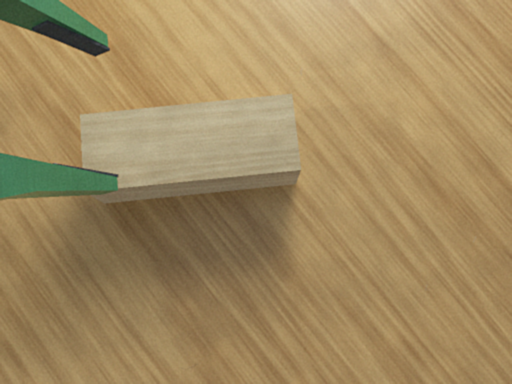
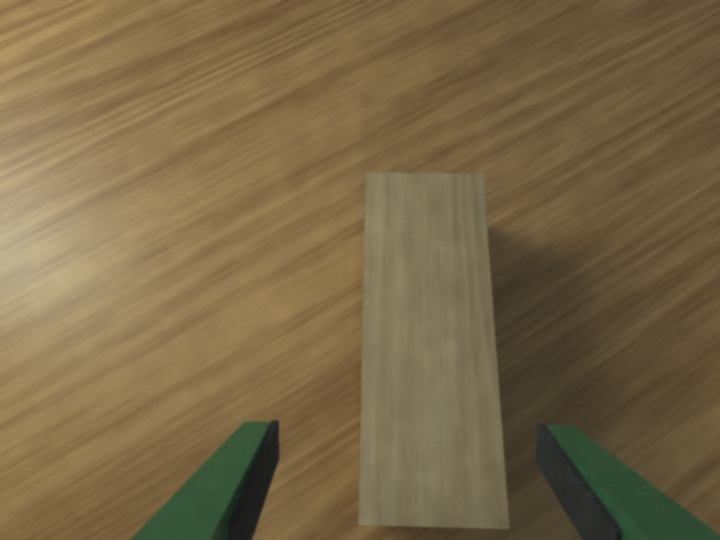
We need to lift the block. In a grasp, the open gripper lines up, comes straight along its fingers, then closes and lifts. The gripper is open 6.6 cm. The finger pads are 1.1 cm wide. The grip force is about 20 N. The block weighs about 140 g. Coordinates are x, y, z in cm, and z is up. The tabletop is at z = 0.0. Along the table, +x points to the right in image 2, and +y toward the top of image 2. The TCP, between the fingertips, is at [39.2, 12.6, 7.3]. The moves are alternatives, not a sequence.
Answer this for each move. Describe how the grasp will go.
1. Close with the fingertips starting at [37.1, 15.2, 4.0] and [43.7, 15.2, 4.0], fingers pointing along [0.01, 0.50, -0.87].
It's held firmly, and lifts cleanly.
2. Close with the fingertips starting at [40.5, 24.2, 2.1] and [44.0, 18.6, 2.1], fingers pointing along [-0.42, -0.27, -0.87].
It slips out as the fingers close.
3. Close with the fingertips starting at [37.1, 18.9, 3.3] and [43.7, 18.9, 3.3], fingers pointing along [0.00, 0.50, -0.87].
It's held firmly, and lifts cleanly.
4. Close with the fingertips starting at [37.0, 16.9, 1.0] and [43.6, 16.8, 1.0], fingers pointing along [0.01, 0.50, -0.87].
It's held firmly, and lifts cleanly.
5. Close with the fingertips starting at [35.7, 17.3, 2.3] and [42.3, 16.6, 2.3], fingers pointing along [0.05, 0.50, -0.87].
A finger hits the block on the way in.
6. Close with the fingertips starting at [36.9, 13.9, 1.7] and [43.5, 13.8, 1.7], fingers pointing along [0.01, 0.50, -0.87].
It's held firmly, and lifts cleanly.
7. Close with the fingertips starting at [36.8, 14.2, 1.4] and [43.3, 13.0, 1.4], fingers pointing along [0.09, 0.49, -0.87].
It's held firmly, and lifts cleanly.
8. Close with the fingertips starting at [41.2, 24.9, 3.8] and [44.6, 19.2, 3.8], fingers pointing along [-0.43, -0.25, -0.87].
A finger catches its edge, and pushes it aside.
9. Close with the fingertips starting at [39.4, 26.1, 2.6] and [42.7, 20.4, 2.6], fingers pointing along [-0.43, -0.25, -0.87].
A finger hits the block on the way in.
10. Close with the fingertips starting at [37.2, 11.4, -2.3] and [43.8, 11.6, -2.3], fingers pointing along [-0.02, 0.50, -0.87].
A finger hits the table on the way in.
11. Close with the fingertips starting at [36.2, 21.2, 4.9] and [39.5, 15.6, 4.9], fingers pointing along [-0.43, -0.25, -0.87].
The fingers miss it, and close on air.
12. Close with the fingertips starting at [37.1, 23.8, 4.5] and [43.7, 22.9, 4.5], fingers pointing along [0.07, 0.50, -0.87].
The fingers miss it, and close on air.
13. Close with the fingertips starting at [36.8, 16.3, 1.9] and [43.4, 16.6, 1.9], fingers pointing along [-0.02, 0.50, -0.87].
It's held firmly, and lifts cleanly.
